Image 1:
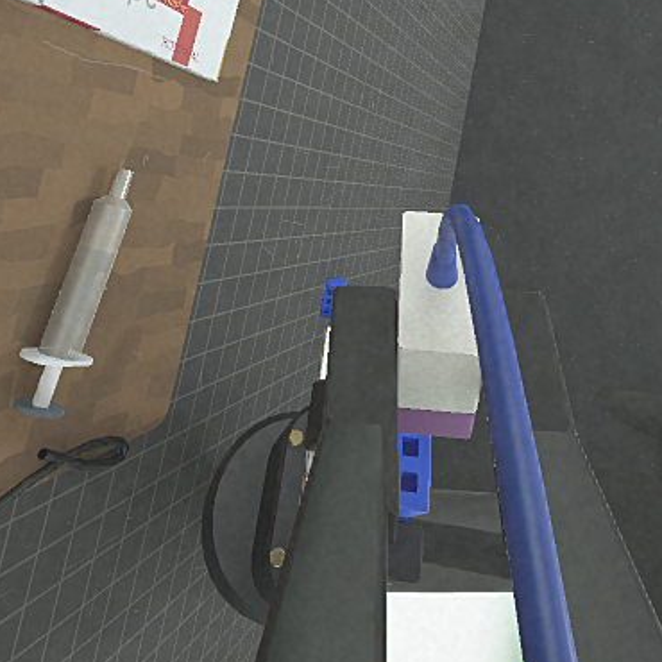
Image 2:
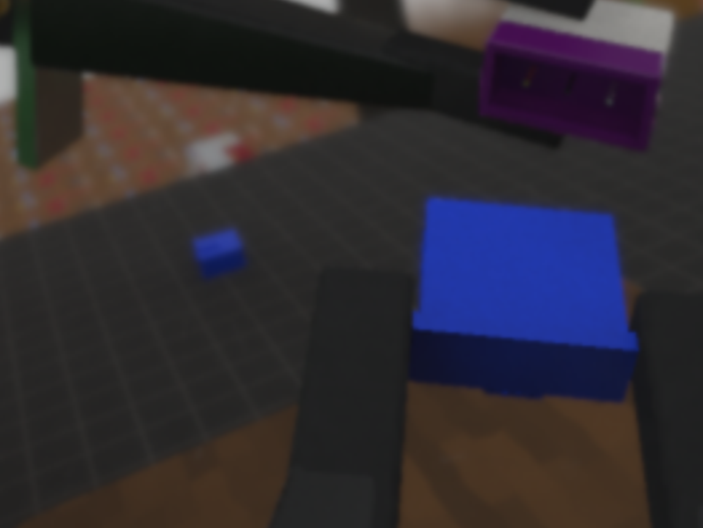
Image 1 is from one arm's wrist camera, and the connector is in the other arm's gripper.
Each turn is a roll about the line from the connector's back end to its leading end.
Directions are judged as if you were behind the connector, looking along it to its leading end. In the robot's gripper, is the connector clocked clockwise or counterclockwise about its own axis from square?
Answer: clockwise

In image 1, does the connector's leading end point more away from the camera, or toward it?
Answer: toward

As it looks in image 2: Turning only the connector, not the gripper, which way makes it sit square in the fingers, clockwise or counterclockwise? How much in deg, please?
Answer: counterclockwise, 2°
